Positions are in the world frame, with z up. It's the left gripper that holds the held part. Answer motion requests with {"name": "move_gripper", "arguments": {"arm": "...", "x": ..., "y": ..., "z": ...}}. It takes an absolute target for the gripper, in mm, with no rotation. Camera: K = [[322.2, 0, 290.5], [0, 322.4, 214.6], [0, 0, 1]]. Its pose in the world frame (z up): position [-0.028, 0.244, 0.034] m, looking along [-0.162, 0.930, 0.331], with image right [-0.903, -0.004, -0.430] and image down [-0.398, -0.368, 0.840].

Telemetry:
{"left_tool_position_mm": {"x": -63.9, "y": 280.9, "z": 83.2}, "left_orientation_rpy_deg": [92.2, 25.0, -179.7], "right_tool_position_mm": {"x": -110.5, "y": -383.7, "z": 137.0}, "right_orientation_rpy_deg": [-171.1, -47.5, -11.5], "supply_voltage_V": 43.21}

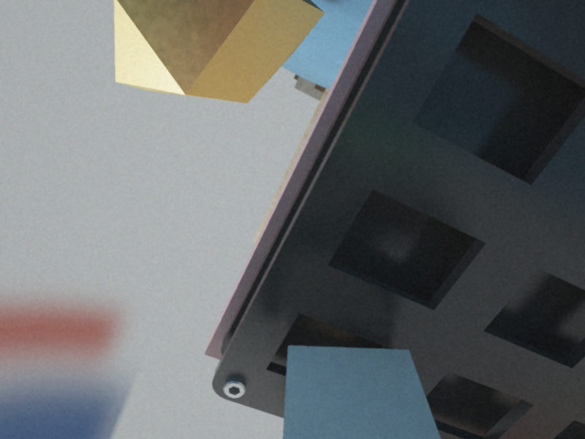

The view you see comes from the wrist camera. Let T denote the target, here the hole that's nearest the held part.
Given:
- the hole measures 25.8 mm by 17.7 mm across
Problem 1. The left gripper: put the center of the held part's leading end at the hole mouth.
{"name": "move_gripper", "arguments": {"arm": "left", "x": -61.6, "y": 283.7, "z": 83.7}}
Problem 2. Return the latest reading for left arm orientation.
[92.2, 25.0, -179.7]
